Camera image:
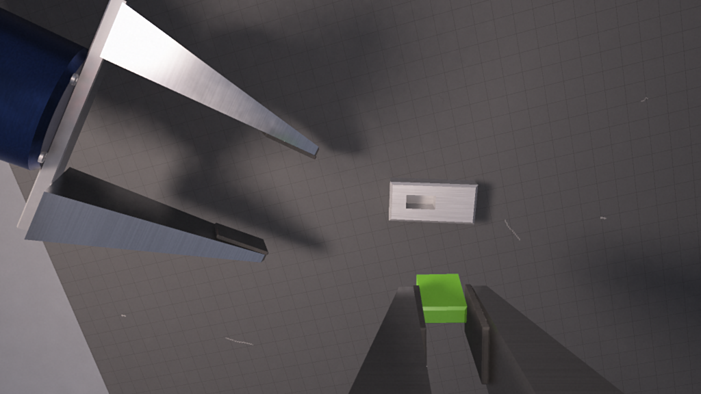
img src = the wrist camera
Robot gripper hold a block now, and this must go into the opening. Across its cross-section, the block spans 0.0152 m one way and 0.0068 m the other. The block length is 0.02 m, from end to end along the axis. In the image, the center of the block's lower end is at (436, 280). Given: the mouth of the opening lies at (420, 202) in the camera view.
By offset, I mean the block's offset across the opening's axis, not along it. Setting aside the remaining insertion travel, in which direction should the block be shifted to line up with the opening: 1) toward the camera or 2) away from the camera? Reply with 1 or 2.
1
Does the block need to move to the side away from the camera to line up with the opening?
No
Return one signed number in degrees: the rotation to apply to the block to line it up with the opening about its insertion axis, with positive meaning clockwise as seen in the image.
4
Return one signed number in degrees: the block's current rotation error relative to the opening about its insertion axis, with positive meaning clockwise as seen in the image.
-4
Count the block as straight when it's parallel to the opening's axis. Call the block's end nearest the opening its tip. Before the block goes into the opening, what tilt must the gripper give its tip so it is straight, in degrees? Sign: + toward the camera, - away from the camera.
-10°
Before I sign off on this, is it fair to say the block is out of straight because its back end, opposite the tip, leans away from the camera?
Yes
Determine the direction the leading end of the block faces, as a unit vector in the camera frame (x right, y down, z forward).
[0.07, -0.41, 0.91]
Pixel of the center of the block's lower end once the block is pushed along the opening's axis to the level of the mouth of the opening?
(420, 216)
